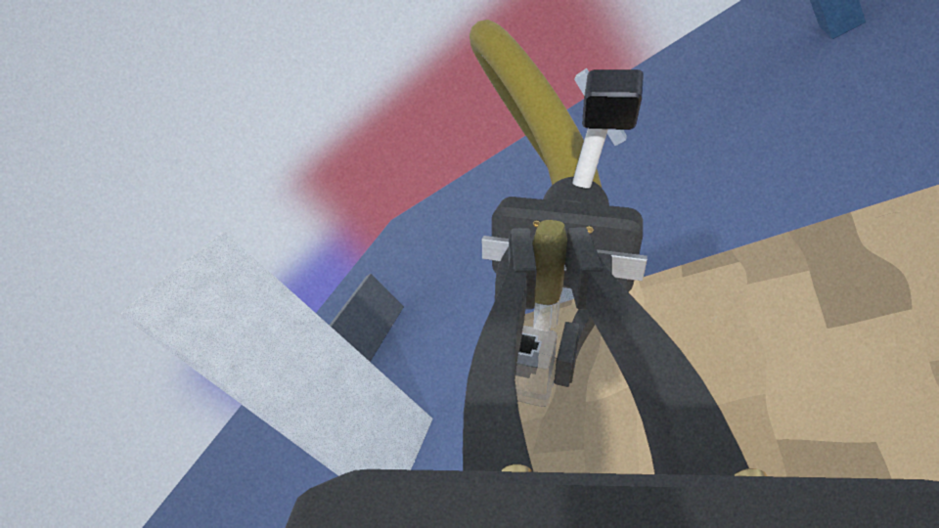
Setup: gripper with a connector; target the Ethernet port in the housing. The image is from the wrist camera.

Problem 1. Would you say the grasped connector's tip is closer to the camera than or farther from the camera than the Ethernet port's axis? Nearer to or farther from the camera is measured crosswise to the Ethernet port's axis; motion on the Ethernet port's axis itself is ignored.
closer

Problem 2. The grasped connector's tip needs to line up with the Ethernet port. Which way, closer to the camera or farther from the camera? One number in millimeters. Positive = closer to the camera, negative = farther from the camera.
-5

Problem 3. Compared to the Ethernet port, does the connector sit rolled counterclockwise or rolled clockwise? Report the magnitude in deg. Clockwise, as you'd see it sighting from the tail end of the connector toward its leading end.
2° clockwise

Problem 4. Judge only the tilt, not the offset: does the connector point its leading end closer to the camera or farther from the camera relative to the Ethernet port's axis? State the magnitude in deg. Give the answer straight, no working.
0°
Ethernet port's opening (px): [525, 344]
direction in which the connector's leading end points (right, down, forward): [0.04, 0.85, 0.53]
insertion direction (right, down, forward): [0.04, 0.85, 0.53]
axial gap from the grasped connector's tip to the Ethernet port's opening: 18 mm
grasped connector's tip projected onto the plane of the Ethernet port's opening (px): [542, 352]
